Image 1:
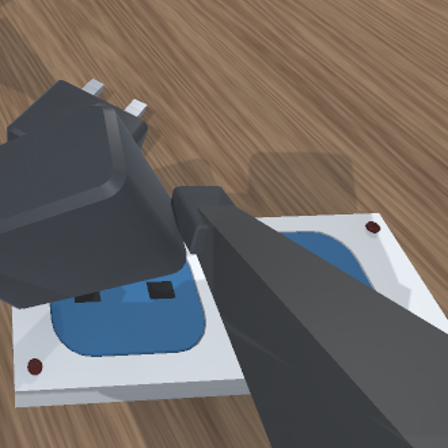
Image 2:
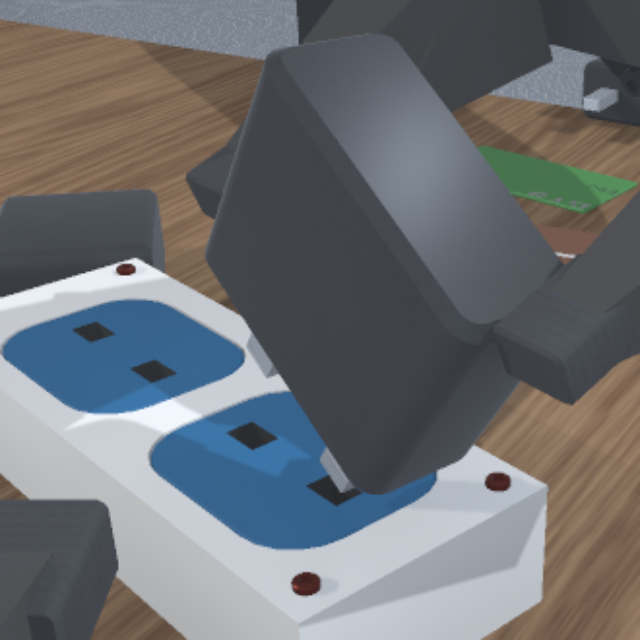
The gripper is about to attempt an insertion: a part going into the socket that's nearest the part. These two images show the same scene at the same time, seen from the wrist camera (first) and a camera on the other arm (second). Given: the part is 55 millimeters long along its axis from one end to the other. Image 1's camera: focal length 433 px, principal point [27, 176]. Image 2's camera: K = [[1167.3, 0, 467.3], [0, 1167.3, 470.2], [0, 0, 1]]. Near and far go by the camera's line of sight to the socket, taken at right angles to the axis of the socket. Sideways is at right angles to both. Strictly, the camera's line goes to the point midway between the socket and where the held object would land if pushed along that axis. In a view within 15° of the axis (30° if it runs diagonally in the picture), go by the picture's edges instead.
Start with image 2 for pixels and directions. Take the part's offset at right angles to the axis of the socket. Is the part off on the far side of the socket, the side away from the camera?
No

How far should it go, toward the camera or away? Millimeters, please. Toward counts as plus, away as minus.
-3.5 mm

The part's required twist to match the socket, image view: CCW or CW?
CCW

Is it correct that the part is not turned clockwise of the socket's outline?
No

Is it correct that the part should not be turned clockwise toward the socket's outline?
Yes

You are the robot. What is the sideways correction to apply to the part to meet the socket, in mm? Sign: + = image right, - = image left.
-2.3 mm

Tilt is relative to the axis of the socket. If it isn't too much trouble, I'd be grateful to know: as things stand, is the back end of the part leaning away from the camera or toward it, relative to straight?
Toward

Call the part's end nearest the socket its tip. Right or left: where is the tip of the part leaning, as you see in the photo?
left

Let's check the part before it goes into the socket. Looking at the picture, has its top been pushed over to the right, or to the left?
Right

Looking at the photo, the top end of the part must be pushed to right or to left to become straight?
left
